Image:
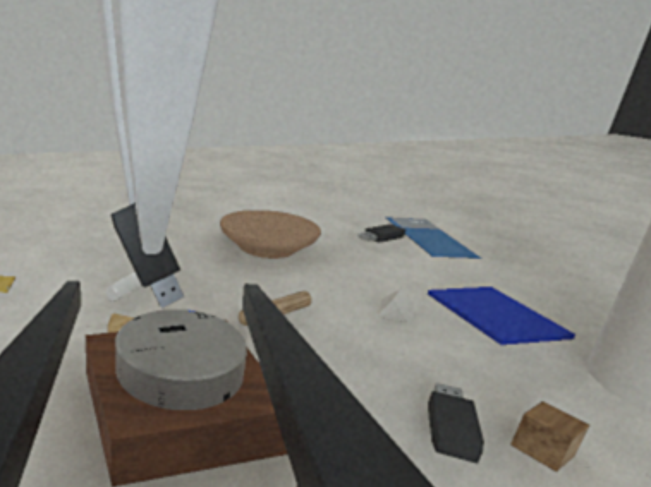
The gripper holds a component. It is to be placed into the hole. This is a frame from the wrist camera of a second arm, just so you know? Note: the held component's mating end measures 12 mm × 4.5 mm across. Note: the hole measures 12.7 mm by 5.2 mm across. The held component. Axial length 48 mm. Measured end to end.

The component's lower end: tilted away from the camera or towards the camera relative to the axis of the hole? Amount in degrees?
Towards, 17 degrees
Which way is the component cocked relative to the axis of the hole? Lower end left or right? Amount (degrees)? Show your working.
Lower end at (172, 302)
30 mm back along its center line: (144, 242)
If it were straight, that would be at (175, 241)
The difference has a component of 31.2 px left
At about 2.26 px/mm, that's 31.2 / 2.26 = 13.8 mm
Its top leans asin(13.8 / 30) = 27° that way, so its lower end points right
Answer: Right, 27 degrees
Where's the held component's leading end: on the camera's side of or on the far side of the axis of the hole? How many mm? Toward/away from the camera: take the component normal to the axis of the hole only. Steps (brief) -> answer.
Lower end at (172, 302), hole at (172, 329)
Gap along the axis ≈ 13.0 mm
Pushed straight in, it lands at (171, 326)
Its miss has a component of 2.1 px away from the camera
Scale that way ≈ 1.09 px/mm
Offset = 2.1 / 1.09 = 1.9 mm
Answer: Far side, 1.9 mm
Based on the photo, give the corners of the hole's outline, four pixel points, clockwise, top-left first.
(157, 327), (183, 324), (187, 330), (160, 333)
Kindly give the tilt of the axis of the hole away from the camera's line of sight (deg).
59 degrees
